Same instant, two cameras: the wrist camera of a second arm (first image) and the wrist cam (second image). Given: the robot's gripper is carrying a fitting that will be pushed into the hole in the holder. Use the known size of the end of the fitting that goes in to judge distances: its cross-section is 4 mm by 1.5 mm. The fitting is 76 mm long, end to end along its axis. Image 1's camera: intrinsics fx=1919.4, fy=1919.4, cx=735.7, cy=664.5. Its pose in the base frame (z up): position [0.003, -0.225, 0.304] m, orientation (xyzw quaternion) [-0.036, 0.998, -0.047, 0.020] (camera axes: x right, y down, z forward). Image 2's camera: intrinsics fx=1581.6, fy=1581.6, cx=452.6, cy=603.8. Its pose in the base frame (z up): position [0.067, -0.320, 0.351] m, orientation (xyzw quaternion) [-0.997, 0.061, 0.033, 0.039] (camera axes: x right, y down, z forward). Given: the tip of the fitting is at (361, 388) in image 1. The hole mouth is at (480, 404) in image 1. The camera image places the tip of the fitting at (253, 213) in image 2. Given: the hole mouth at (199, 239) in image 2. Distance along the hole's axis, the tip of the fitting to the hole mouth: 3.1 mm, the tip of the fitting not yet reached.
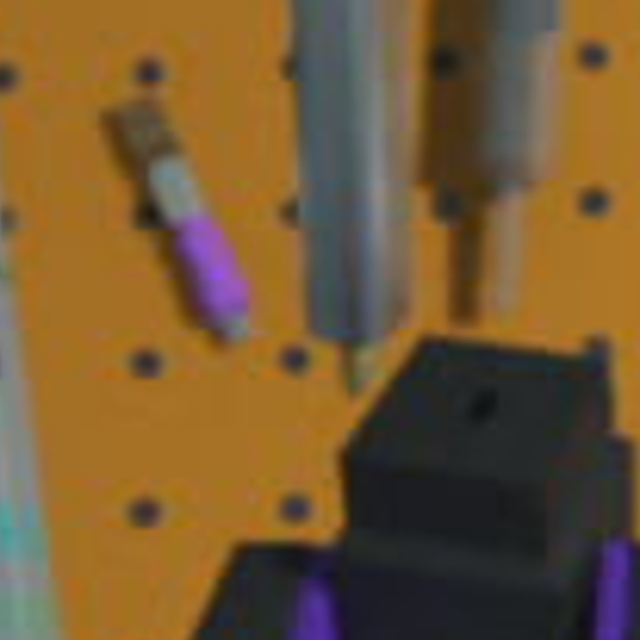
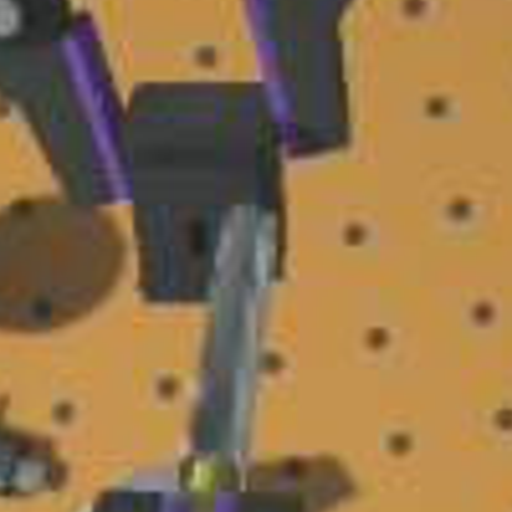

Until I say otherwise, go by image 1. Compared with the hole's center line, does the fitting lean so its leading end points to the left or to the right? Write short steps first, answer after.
Leading end at (361, 388)
20 mm back along its center line: (352, 117)
If it were straight, that would be at (331, 126)
The difference has a component of 20.9 px to the right
At about 15.35 px/mm, that's 20.9 / 15.35 = 1.4 mm
Its rear end leans asin(1.4 / 20) = 4° that way, so its leading end points to the left
=> left

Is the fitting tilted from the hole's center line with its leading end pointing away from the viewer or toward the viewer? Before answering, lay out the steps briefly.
Leading end at (361, 388)
20 mm back along its center line: (352, 117)
If it were straight, that would be at (331, 126)
The difference has a component of 9.7 px away from the viewer
At about 6.26 px/mm, that's 9.7 / 6.26 = 1.5 mm
Its rear end leans asin(1.5 / 20) = 4° that way, so its leading end points toward the viewer
=> toward

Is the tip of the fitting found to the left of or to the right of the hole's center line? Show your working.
Leading end at (361, 388), hole at (480, 404)
Gap along the axis ≈ 3.1 mm
Pushed straight in, it lands at (365, 424)
Its miss has a component of 115.9 px to the left
Scale that way ≈ 13.64 px/mm
Offset = 115.9 / 13.64 = 8.5 mm
=> left

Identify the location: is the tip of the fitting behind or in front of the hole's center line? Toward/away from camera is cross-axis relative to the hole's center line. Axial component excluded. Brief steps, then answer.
Image 1: leading end at (361, 388), hole at (480, 404)
Image 2: leading end at (253, 213), hole at (199, 239)
Let g be the gap along the axis, d the offset away from image 1's camera, and s the offset to the right in image 1
s ≈ -8.5 mm
In image 1 it looks 1.6 mm out along the axis: 0.85 g + 0.52 d + 0.02 s = 1.6
In image 2 it looks 5.7 mm across the axis (right is positive): 0.6 d - 0.8 s = 5.7
Solving: g = 3.2 mm, d = -1.8 mm
=> in front
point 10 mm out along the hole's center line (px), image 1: (471, 284)
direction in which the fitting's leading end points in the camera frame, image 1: [-0.08, 0.82, 0.56]
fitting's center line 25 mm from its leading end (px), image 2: (233, 340)
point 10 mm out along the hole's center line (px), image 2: (191, 279)
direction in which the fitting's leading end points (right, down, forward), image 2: [0.00, -0.72, 0.69]
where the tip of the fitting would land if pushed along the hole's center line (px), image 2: (254, 201)
